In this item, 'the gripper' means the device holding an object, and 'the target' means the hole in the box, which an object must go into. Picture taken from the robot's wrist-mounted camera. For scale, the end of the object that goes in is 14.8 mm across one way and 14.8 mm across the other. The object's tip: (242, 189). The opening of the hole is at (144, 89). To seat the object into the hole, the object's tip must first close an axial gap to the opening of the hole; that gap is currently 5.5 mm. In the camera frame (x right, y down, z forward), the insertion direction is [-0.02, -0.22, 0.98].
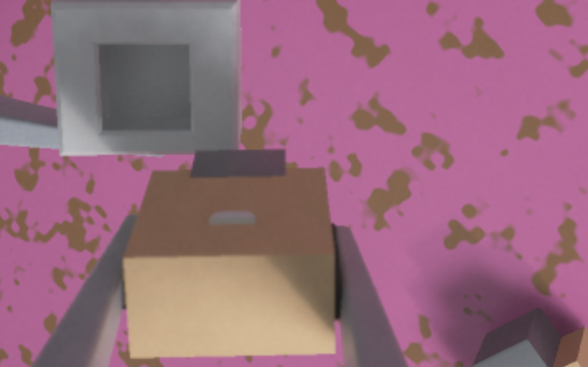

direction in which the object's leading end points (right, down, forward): [-0.01, -0.25, 0.97]
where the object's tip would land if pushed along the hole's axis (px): (243, 176)
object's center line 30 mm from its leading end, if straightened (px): (233, 279)
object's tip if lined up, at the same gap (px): (139, 99)
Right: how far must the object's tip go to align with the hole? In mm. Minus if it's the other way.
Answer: -20.0
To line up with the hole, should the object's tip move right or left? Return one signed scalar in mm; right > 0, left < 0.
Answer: -20.0
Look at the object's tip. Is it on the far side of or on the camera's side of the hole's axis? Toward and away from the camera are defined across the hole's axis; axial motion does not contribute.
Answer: far side
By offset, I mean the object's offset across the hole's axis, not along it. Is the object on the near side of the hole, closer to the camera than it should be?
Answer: No
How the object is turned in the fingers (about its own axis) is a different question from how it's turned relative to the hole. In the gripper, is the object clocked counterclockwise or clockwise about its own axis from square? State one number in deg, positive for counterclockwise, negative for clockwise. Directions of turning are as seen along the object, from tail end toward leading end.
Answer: 4.7
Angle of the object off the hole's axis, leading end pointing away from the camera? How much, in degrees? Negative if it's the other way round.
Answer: -2.2
